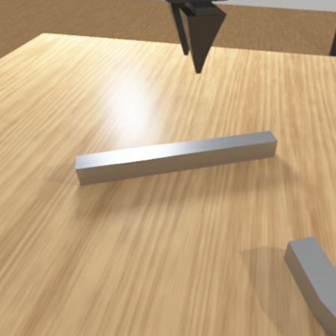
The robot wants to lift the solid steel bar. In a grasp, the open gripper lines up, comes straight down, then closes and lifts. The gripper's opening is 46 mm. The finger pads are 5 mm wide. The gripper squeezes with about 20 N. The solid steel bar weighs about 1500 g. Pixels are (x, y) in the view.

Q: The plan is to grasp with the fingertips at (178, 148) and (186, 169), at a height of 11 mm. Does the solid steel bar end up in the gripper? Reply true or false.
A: true
